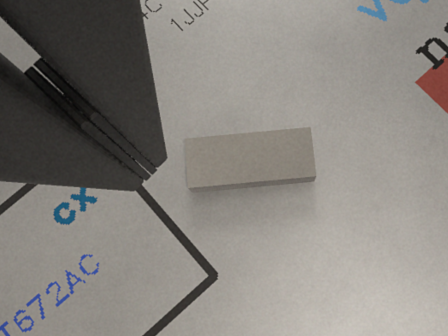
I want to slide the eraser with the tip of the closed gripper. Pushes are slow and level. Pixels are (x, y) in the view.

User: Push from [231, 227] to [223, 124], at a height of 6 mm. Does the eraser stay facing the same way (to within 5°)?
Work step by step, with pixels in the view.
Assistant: In the view, it goes mostly up.
The center of mass is at [250, 160].
The push's line passes left of the center of mass.
Pushing up, left of the center of mass, turns it clockwise.
Answer: No.
